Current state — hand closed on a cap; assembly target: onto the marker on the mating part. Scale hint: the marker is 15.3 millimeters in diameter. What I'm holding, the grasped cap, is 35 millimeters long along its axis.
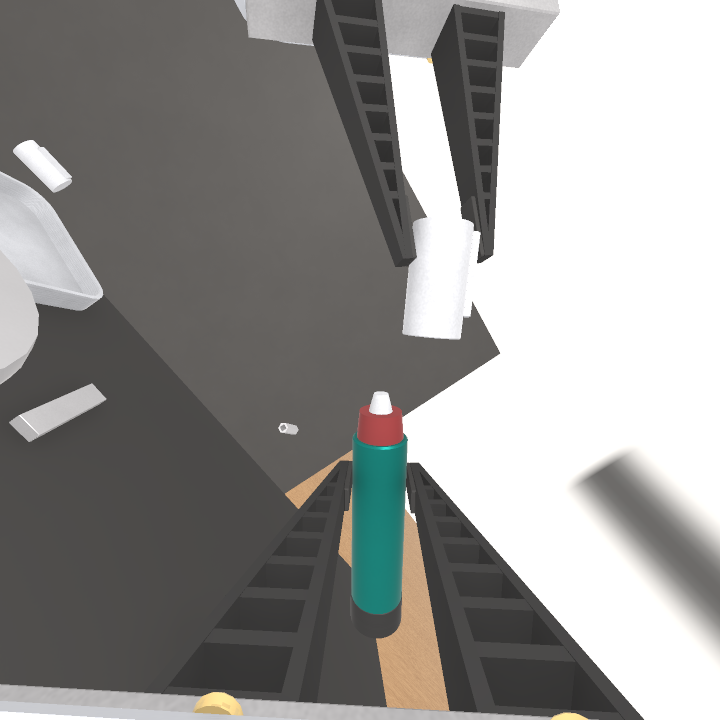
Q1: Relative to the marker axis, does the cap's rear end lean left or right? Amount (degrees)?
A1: right, 3°
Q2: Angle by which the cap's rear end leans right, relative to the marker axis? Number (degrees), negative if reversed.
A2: +3
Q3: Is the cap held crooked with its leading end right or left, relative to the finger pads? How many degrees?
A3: left, 9°
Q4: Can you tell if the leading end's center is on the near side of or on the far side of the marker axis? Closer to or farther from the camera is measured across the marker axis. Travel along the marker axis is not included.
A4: far side
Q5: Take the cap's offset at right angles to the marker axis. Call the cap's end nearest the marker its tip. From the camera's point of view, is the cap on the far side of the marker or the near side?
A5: The far side
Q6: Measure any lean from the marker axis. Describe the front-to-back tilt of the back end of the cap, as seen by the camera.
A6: Leaning away from the camera
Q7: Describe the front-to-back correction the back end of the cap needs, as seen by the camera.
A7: Leaning toward the camera
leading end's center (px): (431, 336)
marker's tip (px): (381, 393)
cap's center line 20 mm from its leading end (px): (437, 273)
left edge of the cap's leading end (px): (402, 333)
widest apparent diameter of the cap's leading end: 58 px
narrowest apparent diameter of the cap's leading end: 3 px
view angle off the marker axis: 73°
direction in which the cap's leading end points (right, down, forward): [-0.08, 0.99, 0.13]
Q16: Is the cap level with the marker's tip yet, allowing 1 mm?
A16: no
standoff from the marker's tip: 0.0179 m
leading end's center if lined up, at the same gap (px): (382, 337)
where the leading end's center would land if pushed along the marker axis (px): (428, 389)
